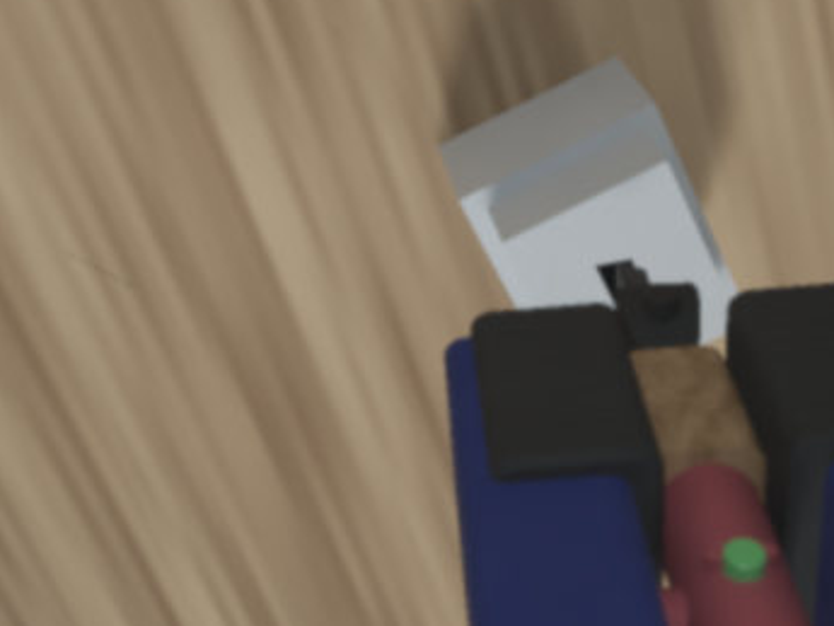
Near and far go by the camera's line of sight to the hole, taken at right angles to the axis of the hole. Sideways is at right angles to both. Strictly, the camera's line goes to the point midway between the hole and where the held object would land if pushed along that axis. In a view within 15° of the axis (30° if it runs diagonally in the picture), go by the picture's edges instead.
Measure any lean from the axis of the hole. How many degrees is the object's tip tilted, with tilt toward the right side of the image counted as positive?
7°
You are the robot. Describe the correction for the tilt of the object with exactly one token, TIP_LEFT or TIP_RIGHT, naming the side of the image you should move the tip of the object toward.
TIP_LEFT
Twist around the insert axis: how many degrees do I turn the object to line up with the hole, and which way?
21°, counterclockwise
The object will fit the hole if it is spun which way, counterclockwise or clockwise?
counterclockwise
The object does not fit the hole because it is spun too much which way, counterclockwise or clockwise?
clockwise
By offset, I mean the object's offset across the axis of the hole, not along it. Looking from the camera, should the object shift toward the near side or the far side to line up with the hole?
Far side
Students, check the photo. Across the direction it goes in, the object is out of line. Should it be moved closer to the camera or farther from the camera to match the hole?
Farther
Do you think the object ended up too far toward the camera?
Yes
